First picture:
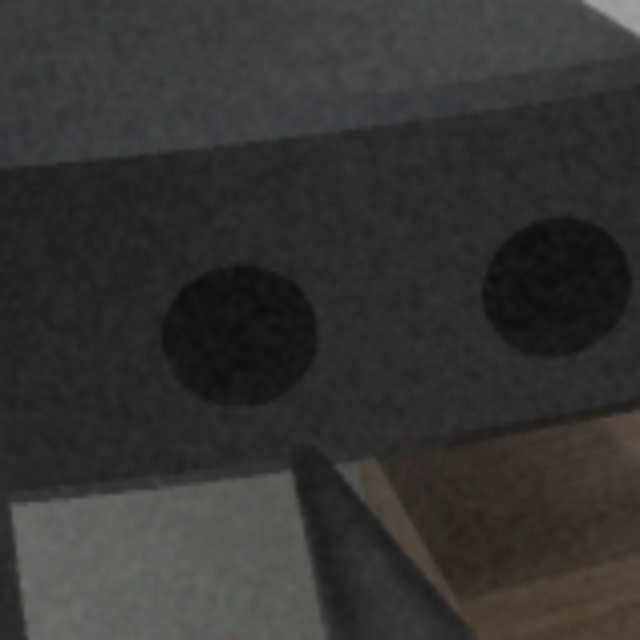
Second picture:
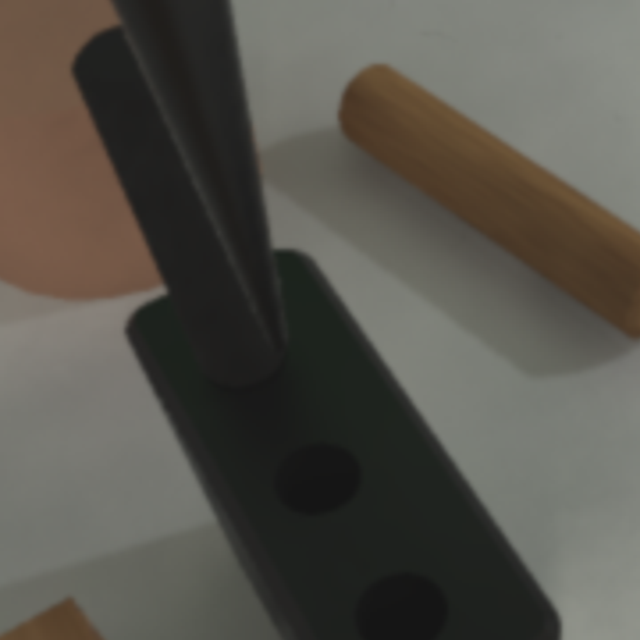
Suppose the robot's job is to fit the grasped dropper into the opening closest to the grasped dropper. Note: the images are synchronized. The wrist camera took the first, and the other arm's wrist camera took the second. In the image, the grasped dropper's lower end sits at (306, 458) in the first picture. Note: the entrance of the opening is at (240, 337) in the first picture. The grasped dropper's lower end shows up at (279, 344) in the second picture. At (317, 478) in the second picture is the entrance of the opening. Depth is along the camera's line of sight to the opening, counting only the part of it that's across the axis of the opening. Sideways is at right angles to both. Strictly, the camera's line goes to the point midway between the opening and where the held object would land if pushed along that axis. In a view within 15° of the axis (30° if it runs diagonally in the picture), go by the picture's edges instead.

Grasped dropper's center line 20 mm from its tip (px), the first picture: (381, 614)
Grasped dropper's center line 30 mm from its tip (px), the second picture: (193, 66)
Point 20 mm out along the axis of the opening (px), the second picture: (275, 358)
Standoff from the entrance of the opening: 22.0 mm
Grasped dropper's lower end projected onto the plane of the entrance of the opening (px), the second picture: (325, 478)
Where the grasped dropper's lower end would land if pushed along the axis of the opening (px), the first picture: (245, 325)
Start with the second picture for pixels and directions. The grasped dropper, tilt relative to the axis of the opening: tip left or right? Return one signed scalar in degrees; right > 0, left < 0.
-1
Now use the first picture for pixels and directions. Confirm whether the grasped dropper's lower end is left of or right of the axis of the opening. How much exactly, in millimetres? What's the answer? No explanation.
Right, 0.6 mm
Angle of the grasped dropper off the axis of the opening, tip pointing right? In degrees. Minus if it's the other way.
0
